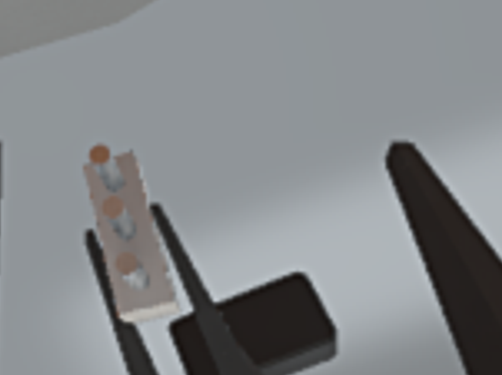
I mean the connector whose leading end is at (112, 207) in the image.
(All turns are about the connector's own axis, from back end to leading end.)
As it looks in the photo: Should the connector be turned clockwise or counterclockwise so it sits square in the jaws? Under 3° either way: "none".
counterclockwise

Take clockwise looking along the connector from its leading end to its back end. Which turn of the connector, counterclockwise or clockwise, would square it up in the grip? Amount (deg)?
8° counterclockwise

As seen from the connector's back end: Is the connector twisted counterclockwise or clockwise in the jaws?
counterclockwise
